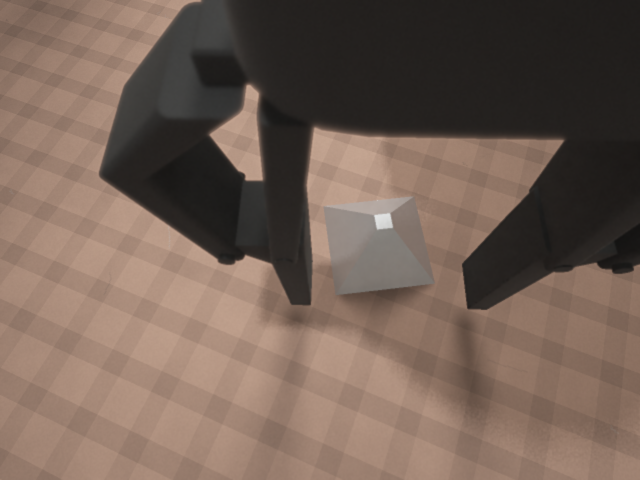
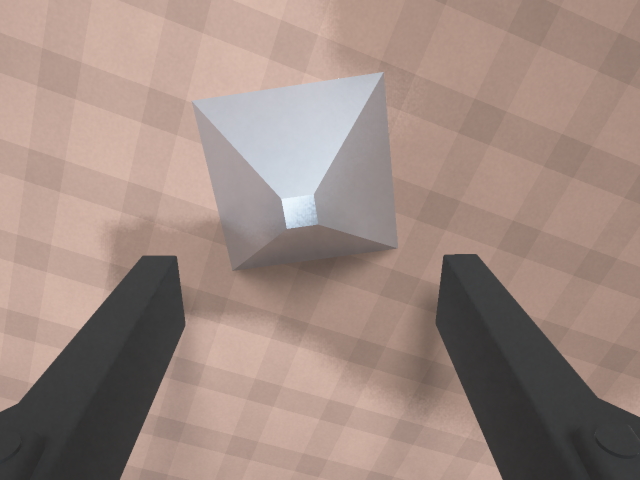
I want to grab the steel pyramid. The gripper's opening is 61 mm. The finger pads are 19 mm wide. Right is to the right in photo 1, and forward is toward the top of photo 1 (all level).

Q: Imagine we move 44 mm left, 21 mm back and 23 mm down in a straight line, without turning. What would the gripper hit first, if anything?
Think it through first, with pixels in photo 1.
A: Path of the gripper's tip: (387, 283) to (281, 346)
Height above the table: 14 mm to -10 mm
After 32 mm, a finger hits the table at (252, 299).
Answer: The table
